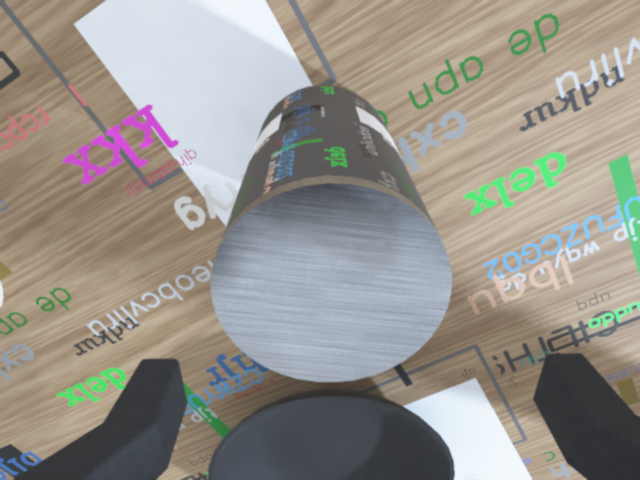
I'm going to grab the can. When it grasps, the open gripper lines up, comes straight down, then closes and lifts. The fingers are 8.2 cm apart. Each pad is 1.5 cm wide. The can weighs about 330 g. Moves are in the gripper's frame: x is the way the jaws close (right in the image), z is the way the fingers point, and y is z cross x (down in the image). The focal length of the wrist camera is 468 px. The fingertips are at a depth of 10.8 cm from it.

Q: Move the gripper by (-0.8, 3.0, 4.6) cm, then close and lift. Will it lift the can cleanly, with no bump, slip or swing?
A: No

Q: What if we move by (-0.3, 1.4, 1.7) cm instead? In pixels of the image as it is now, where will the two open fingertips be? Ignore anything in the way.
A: (194, 374) and (490, 370)

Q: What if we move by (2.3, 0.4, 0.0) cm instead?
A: (285, 394) and (633, 389)

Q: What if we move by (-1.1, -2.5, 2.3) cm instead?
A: (144, 239) and (477, 235)

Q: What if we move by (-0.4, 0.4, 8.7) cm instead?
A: (227, 226) and (434, 223)

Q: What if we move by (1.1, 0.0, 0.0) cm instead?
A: (230, 382) and (585, 377)

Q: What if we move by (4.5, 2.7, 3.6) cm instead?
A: (360, 358) and (609, 355)

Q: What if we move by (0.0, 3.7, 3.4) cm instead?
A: (224, 385) and (471, 382)
